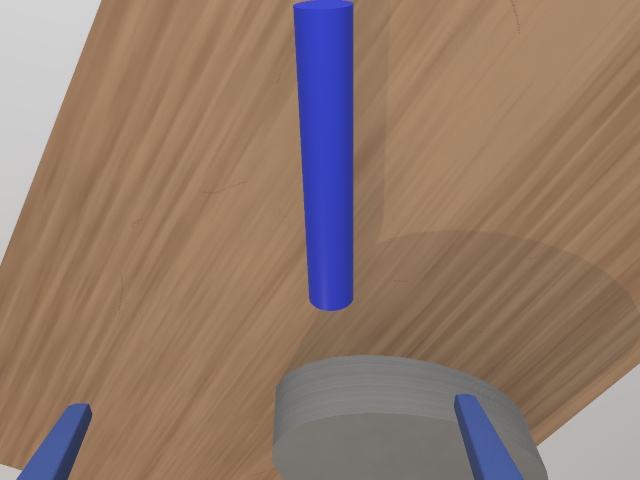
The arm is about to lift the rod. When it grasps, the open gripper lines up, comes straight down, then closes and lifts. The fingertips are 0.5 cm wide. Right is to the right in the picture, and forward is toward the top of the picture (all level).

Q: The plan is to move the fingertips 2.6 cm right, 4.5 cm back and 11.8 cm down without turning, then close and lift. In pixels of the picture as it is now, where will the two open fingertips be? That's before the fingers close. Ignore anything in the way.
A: (249, 277) and (438, 273)

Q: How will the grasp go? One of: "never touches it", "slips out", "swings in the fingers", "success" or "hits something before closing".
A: success

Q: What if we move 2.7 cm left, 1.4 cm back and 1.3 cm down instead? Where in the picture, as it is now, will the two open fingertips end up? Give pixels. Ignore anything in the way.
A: (21, 409) and (343, 401)
